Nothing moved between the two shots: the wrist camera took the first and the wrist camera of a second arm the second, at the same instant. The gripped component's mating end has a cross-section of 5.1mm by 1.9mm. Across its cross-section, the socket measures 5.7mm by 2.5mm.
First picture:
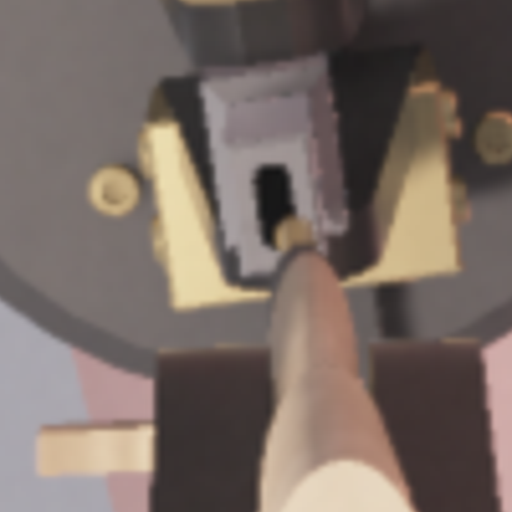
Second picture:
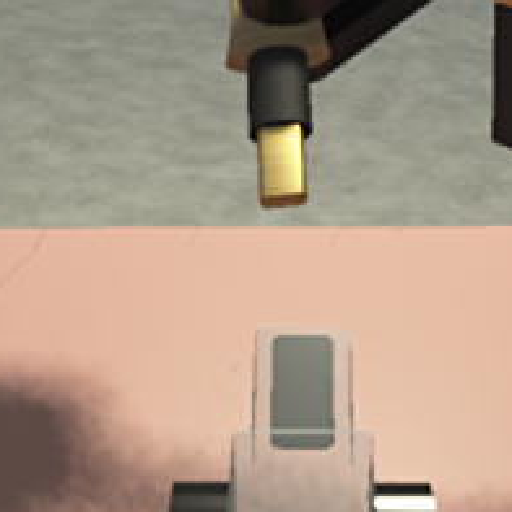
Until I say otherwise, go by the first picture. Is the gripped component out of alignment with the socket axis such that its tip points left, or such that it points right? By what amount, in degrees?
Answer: left, 1 degree

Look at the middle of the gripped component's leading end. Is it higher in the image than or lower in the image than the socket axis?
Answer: higher

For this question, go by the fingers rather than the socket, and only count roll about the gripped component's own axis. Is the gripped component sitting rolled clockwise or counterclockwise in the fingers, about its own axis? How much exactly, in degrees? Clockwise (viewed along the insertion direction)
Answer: counterclockwise, 1 degree

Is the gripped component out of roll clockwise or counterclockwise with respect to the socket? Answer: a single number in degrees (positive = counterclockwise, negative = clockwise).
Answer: -5

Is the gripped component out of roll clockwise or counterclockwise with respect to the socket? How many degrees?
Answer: clockwise, 5 degrees

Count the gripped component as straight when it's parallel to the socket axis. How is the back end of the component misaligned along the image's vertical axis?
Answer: Tilted up

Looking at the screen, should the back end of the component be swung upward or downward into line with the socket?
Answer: downward

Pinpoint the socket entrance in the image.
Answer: (275, 206)

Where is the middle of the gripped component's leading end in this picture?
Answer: (298, 261)

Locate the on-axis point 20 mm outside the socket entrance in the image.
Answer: (275, 296)

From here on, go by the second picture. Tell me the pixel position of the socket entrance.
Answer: (302, 343)

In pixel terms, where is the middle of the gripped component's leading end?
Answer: (283, 200)

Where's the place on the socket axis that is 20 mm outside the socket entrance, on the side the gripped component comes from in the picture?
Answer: (303, 196)

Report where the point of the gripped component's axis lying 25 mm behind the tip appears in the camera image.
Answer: (277, 58)

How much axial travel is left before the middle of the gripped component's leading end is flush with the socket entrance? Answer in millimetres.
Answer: 21 mm

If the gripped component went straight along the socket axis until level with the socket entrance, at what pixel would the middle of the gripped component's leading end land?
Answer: (280, 354)

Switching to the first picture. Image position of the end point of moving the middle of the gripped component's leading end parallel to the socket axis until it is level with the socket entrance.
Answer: (295, 170)

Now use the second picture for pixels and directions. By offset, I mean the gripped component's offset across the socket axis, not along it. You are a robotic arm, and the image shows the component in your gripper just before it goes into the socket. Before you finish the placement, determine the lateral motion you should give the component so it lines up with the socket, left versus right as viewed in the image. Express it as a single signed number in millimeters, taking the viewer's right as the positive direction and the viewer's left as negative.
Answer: +2 mm

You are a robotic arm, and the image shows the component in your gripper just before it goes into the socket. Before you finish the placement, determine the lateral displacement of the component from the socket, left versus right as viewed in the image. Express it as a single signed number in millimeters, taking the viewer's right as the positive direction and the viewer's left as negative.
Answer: -2 mm
